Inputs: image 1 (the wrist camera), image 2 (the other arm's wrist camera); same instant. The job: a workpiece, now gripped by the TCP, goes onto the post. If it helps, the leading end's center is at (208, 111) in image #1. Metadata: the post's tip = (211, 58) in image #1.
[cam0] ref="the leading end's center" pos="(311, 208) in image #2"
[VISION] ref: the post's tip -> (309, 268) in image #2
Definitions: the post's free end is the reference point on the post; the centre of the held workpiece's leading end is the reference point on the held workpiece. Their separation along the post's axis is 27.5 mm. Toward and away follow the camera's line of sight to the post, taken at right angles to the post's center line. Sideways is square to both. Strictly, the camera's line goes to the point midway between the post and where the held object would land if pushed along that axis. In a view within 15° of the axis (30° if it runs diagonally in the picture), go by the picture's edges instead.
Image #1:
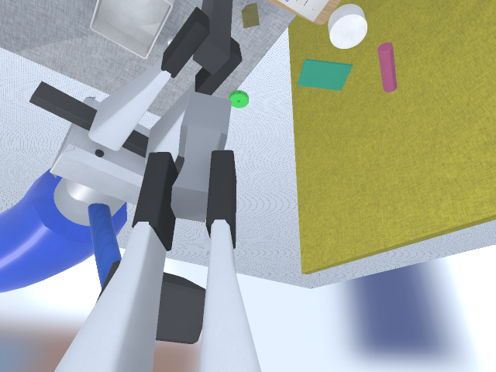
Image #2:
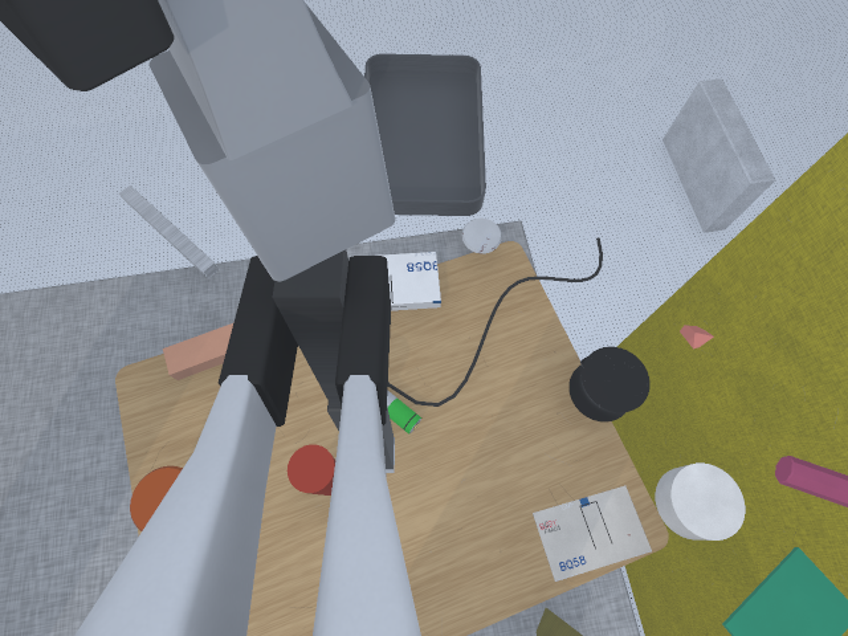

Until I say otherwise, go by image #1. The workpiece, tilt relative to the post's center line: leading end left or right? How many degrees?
right, 3 deg
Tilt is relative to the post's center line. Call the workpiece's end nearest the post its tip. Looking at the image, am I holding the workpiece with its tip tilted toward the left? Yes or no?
No
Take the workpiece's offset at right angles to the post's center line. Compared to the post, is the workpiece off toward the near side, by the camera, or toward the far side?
Toward the far side, 9 mm.
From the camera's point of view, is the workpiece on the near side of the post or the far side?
The far side.
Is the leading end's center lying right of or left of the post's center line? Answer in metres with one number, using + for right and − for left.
0.002
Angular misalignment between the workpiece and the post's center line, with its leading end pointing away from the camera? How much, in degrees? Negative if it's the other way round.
2
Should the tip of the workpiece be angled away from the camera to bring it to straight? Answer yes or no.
no
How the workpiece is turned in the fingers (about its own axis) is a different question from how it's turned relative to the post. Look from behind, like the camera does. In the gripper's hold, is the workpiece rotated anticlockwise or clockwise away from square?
It's rotated clockwise by 15 degrees.
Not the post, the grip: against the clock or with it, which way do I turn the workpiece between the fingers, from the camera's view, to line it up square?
against
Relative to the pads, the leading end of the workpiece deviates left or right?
right
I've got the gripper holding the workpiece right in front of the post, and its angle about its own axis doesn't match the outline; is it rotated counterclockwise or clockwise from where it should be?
It's rotated 30° counterclockwise from where it should be.
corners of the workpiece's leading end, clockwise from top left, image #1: (190, 90), (232, 100), (225, 130), (186, 122)
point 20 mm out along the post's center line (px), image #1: (208, 84)
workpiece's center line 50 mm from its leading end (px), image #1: (191, 199)
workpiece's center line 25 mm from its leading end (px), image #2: (245, 50)
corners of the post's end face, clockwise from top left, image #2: (280, 241), (344, 241), (339, 297), (272, 297)
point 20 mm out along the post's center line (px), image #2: (285, 203)
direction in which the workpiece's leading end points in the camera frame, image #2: [0.07, 0.45, 0.89]
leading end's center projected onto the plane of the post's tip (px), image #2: (339, 299)
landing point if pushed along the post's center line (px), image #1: (212, 75)
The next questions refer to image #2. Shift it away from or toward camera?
Away
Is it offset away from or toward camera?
Toward
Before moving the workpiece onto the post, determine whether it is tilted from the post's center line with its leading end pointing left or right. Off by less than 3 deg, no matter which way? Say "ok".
right
